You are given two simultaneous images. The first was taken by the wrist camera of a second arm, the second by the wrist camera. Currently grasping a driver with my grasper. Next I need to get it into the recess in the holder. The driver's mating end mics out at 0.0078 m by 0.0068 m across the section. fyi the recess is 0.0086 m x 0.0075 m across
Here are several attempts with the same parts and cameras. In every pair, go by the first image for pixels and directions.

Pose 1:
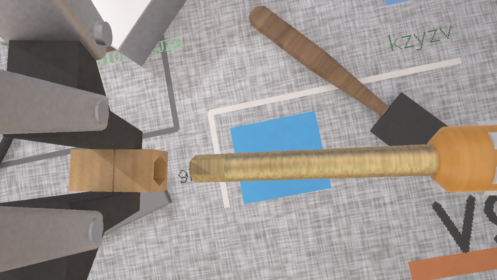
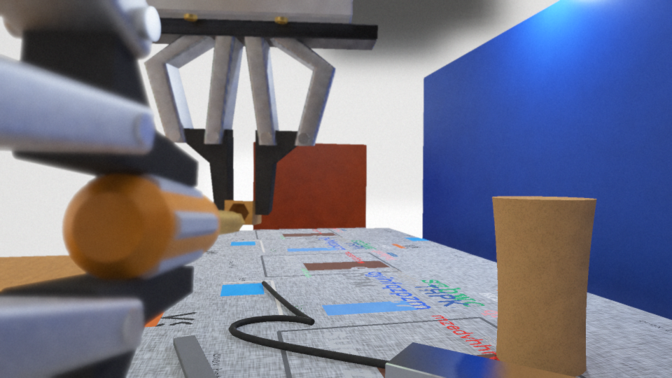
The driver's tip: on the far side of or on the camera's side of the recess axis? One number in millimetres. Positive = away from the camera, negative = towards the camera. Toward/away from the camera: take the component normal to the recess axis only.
3.4
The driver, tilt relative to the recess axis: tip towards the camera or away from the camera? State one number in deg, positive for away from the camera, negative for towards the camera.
2
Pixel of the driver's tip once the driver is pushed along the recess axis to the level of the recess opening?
[165, 168]

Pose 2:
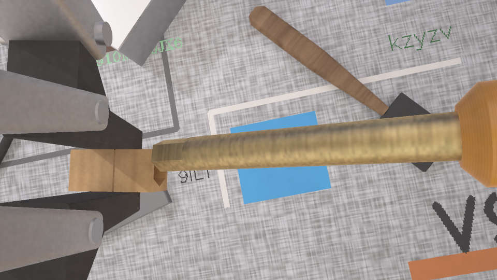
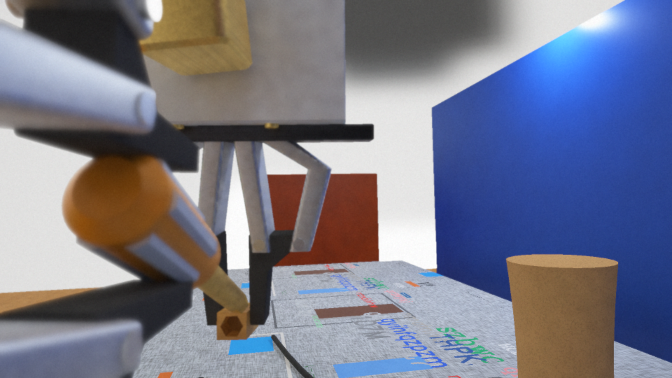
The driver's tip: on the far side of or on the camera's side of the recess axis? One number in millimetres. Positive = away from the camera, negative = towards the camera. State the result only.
-8.9
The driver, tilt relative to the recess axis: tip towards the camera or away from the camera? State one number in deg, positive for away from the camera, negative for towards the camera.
19
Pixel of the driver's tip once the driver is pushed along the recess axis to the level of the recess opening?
[144, 155]

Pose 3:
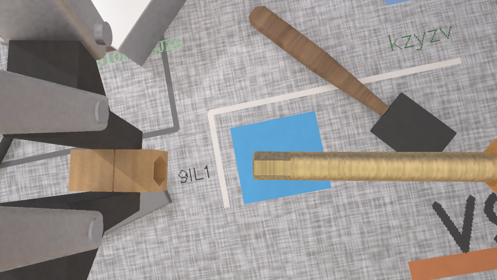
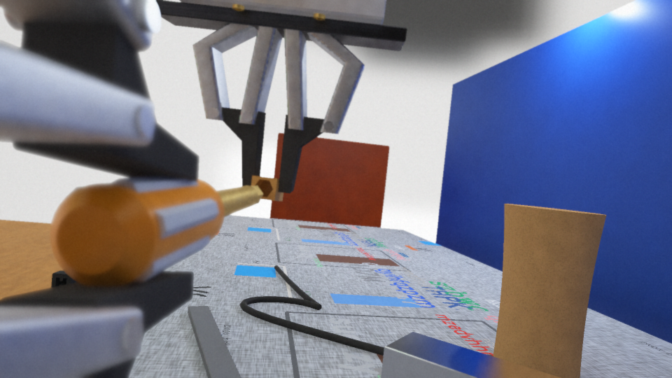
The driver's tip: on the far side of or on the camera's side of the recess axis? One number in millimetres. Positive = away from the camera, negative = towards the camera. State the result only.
3.4
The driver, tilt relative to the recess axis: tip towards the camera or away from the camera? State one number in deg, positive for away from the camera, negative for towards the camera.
-5
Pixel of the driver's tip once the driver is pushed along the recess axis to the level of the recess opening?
[165, 165]

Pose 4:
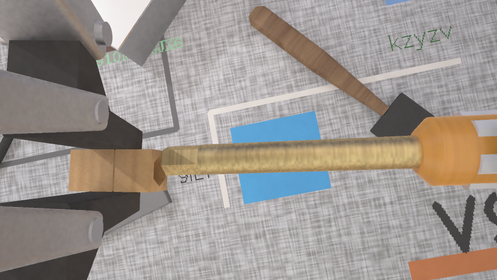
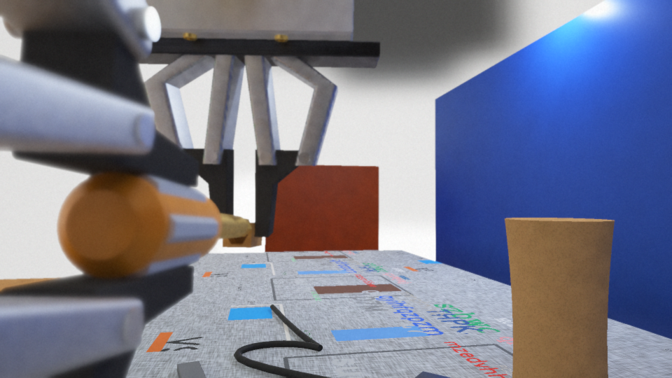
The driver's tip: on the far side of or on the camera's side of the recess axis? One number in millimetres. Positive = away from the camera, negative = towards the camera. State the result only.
-3.2
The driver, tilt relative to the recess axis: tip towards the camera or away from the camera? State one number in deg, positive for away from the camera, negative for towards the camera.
0
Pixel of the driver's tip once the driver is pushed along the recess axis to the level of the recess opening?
[155, 160]

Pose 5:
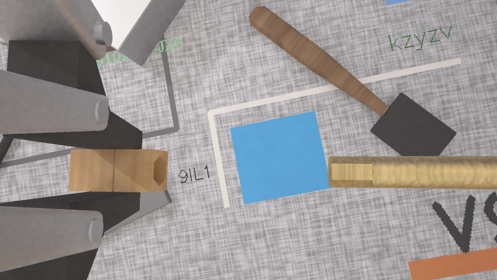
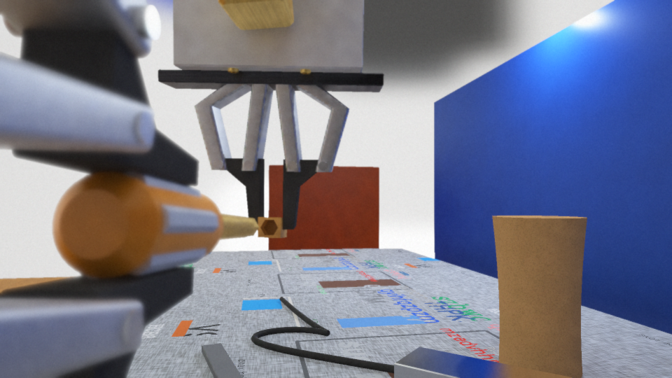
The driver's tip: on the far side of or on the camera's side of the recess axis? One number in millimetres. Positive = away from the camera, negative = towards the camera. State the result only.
0.0
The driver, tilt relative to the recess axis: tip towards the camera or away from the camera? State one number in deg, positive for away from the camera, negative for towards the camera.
0
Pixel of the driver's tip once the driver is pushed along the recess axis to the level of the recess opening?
[159, 170]

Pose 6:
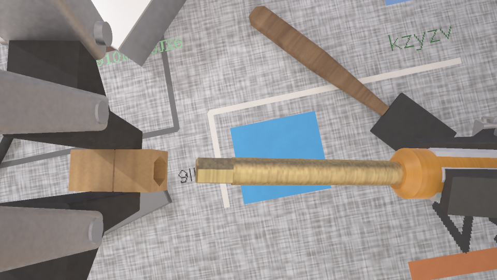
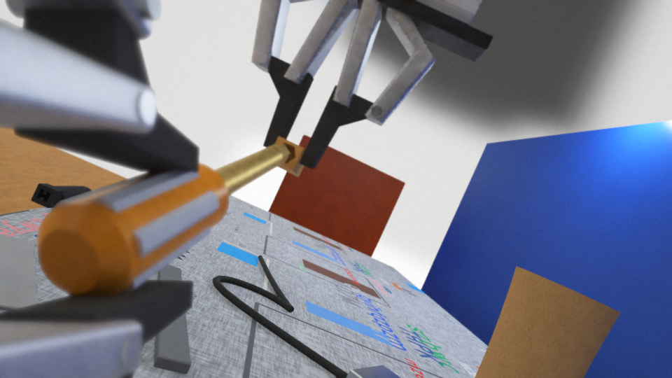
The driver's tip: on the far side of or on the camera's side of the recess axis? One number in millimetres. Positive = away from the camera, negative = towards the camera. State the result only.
1.8
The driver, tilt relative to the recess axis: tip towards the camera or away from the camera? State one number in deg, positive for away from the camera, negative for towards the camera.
-21
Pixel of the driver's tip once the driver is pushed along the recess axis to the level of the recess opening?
[162, 170]
